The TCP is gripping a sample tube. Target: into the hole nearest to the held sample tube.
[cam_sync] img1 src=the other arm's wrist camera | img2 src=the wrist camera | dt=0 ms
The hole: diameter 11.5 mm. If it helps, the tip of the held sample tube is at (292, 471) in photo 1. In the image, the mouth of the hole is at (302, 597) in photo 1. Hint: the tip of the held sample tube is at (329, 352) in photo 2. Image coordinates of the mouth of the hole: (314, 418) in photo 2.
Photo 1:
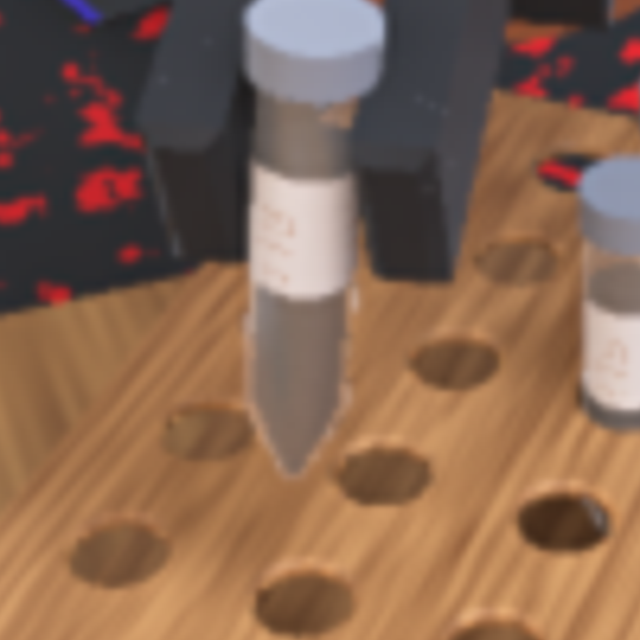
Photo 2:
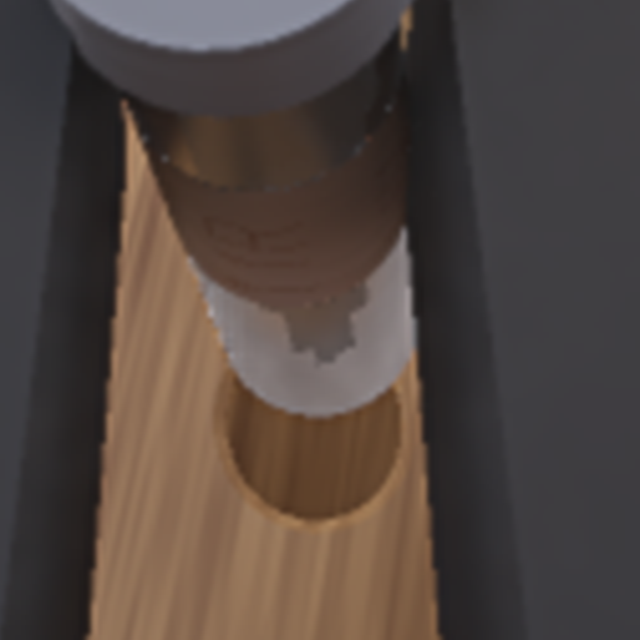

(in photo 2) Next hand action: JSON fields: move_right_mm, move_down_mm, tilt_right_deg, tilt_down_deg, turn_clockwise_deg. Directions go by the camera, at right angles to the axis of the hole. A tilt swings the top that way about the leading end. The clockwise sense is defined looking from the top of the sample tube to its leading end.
{"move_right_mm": -0.4, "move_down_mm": -0.9, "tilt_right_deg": 5, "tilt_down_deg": -1, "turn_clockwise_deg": 0}
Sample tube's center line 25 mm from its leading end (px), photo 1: (301, 292)
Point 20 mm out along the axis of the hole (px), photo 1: (293, 465)
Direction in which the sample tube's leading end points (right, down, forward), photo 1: [-0.12, 0.80, 0.59]
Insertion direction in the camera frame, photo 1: [-0.03, 0.81, 0.59]
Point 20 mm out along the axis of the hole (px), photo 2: (322, 326)
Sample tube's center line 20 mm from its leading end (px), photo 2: (303, 239)
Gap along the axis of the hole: 18 mm
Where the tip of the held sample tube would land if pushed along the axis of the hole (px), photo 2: (321, 433)
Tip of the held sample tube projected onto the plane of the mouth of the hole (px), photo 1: (301, 591)
